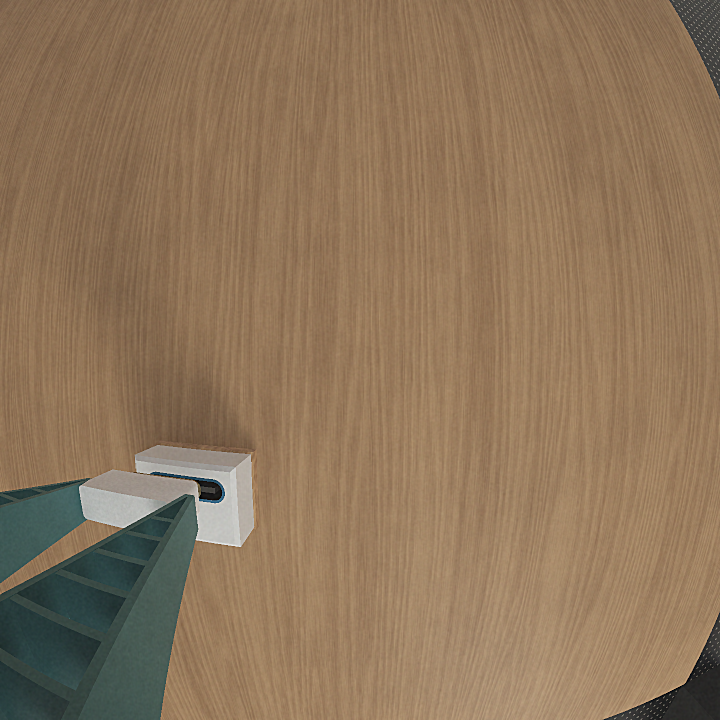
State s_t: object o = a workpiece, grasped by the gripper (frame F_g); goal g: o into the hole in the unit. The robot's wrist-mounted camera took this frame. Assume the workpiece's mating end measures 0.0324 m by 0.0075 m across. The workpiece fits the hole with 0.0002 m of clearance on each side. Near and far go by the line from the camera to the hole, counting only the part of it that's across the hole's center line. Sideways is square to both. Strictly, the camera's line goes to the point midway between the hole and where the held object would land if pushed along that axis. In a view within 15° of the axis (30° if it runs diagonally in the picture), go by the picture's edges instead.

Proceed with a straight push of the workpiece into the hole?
No. Shift the workpiece 5 mm toward the bottom of the picture and 2 mm toward the viewer. Then guide it straight in.
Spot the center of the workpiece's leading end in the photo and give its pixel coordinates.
(163,485)
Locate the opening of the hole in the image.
(184,487)
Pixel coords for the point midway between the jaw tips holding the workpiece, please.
(138,503)
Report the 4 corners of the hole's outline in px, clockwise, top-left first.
(149,473), (221,482), (222,501), (151,491)
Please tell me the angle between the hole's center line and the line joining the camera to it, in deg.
34 degrees
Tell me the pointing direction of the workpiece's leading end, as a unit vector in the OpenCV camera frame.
[0.02, -0.01, 1.00]
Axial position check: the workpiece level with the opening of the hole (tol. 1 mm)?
no
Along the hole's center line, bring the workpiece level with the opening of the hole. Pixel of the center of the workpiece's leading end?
(173,478)
